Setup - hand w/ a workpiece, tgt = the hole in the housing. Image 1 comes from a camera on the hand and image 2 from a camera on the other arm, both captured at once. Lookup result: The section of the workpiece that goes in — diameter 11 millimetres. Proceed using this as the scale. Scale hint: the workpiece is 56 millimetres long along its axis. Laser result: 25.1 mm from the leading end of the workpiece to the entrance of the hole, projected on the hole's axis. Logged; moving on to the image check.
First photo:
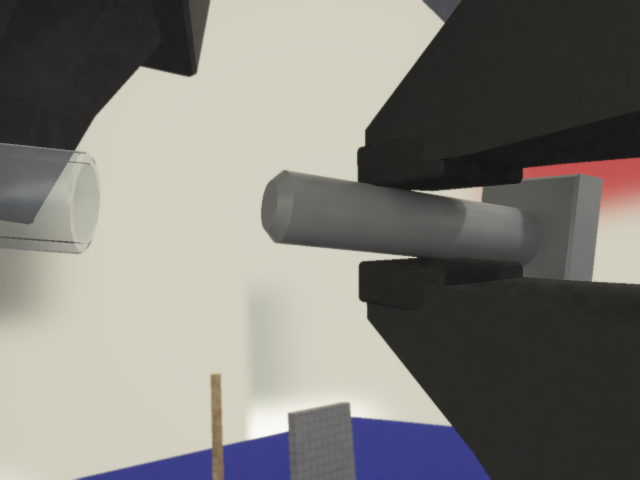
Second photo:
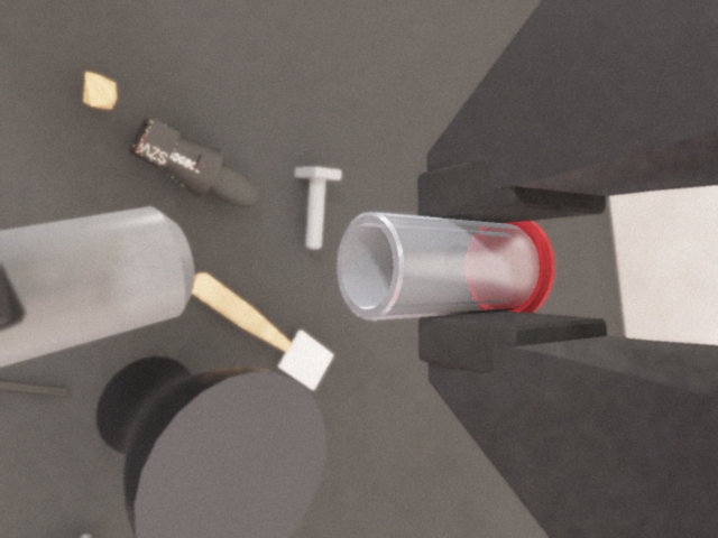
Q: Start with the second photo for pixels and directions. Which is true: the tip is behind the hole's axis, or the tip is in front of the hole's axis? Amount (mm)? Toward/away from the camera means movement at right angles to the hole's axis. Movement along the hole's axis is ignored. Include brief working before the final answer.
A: The second photo: tip at [178, 258], hole at [365, 266]
The first photo: tip at [268, 205], hole at [86, 203]
Let g be the gap along the axis, d the offset away from the second photo's camera, and s the offset downward in the second photo
s ≈ -0.6 mm
In the second photo it looks 18.7 mm out along the axis: 0.79 g + 0.61 d = 18.7
In the first photo it looks -2.2 mm across the axis (down is positive): 0.99 d + 0.15 s = -2.2
Solving: g = 25.3 mm, d = -2.1 mm
=> 2.1 mm in front

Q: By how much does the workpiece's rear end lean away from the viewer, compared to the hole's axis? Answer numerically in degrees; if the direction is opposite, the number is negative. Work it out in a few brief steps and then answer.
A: If it were straight, the workpiece would be seen about 72° from end-on
It's seen about 72° from end-on
Its rear end leans 72 - 72 = 0°
=> 0
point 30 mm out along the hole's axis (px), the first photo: [300, 222]
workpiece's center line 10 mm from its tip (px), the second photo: [69, 283]
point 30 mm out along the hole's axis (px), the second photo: [121, 263]
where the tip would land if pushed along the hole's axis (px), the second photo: [375, 261]
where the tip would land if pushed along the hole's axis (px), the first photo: [87, 188]

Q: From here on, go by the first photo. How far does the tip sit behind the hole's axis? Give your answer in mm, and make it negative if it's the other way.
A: -0.2
